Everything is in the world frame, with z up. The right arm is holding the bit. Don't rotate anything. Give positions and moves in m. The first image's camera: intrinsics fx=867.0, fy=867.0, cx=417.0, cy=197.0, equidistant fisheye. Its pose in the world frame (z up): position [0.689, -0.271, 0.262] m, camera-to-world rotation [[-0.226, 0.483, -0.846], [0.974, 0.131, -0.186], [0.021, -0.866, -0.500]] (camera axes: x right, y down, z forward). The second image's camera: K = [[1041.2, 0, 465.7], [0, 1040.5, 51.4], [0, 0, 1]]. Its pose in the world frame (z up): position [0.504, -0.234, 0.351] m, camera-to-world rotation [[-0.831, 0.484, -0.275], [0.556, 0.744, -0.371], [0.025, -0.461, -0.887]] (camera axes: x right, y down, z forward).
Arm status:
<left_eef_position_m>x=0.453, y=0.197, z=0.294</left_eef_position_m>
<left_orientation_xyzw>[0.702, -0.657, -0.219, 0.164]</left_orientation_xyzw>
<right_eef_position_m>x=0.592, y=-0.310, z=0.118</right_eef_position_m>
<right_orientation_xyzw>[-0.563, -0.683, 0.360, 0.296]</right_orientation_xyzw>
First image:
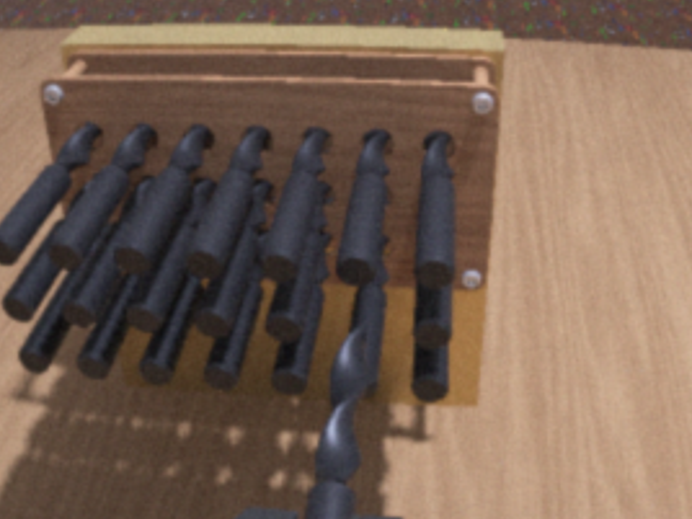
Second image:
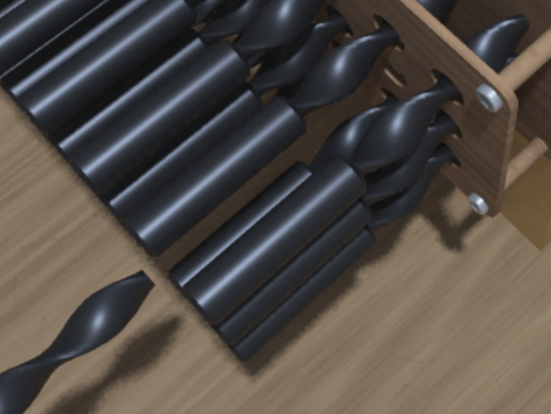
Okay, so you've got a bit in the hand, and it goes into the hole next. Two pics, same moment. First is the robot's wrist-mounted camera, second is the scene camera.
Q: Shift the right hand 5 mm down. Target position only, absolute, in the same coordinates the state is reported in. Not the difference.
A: x=0.592, y=-0.310, z=0.113

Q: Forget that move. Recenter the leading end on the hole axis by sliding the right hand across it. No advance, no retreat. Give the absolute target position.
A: x=0.592, y=-0.310, z=0.118
